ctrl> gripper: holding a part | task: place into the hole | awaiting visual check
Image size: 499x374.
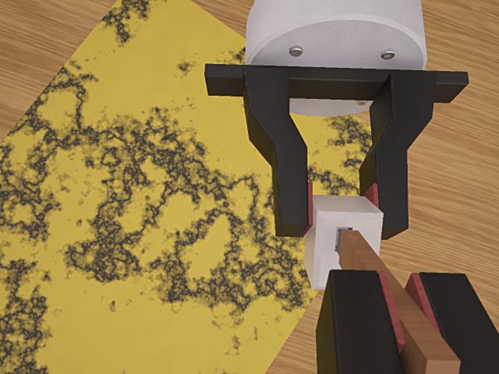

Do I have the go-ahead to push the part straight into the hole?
Yes. It's lined up and straight, so guide it straight in.
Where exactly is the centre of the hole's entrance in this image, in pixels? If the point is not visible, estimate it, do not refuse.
[343, 239]
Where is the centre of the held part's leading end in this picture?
[344, 240]
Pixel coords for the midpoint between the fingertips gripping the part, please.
[384, 305]
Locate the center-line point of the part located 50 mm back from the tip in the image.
[398, 326]
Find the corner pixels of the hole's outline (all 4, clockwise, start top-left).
[336, 226], [352, 227], [350, 252], [334, 251]
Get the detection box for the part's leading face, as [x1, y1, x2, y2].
[336, 228, 351, 251]
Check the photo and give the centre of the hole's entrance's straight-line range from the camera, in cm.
13.5 cm
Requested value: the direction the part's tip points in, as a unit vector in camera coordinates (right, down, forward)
[0.01, -0.21, 0.98]
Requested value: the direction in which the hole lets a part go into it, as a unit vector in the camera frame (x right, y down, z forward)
[0.01, -0.21, 0.98]
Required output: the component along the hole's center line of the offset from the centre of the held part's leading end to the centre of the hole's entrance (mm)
0.6 mm
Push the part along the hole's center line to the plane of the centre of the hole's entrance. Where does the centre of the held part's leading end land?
[343, 239]
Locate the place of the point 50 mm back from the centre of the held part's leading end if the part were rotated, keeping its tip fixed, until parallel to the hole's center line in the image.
[398, 326]
